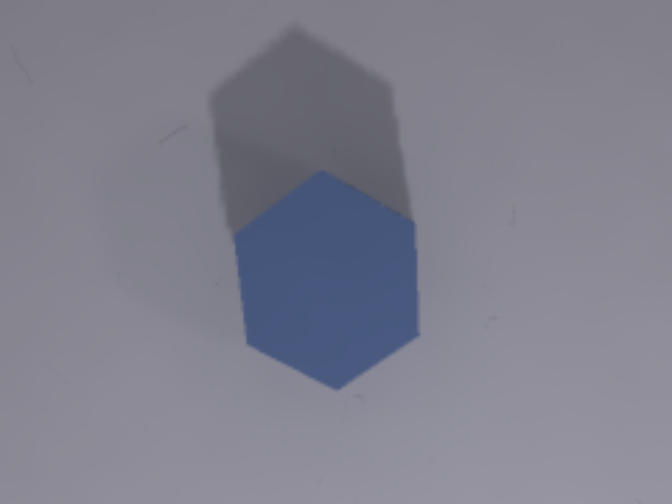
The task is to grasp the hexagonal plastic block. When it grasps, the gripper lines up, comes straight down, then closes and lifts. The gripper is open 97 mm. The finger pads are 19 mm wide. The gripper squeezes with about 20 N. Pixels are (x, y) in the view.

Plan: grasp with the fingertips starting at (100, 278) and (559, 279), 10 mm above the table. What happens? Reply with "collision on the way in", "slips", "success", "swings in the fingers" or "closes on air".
success
